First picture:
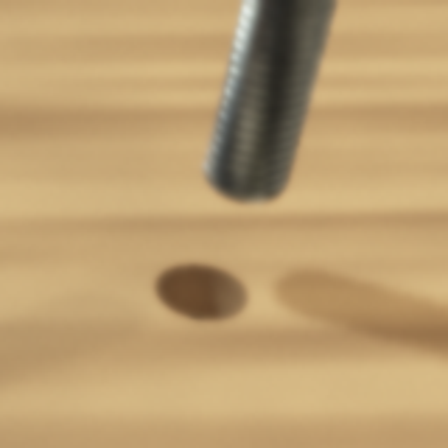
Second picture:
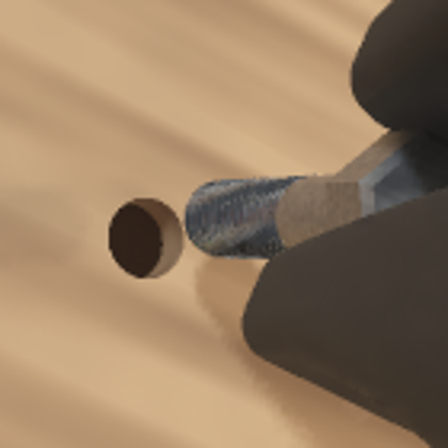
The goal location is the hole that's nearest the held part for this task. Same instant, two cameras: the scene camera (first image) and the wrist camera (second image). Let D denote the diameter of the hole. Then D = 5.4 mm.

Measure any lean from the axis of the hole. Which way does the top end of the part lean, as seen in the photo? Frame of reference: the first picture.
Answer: Right
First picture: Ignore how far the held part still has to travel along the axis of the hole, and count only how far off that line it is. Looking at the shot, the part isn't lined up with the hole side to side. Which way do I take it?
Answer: Left
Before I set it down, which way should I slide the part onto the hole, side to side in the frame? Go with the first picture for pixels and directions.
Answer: Left
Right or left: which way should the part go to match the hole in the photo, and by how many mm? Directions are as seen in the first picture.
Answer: Left, 1 mm
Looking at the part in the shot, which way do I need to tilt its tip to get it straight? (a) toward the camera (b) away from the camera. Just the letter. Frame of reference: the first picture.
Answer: a
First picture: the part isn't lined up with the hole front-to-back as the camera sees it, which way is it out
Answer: back, away from the camera
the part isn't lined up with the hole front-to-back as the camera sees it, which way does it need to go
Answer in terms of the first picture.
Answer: forward, toward the camera
